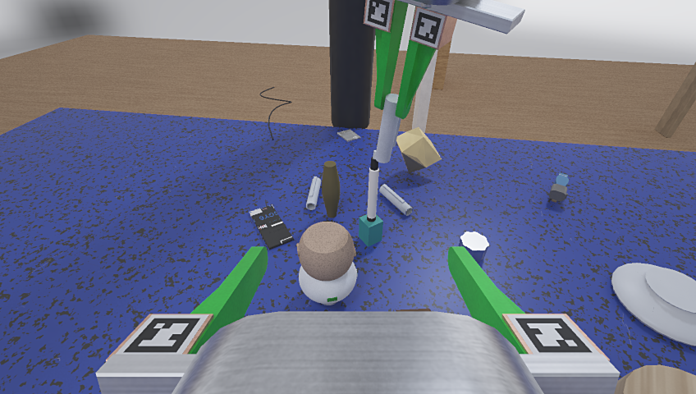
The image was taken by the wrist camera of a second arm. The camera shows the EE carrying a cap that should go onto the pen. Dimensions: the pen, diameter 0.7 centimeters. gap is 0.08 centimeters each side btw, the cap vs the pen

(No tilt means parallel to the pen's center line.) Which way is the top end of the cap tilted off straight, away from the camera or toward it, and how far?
Toward the camera, 9 degrees

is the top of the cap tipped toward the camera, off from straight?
yes

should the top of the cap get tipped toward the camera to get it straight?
no

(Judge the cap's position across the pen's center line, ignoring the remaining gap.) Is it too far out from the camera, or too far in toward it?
Too far in toward the camera, 31.4 mm.

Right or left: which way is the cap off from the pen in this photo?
It's off to the right.

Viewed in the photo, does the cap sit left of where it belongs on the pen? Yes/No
No

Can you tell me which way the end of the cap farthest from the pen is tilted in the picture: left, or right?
Right

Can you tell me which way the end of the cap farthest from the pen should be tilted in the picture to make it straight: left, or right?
Left

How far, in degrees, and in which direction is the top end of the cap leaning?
5° to the right
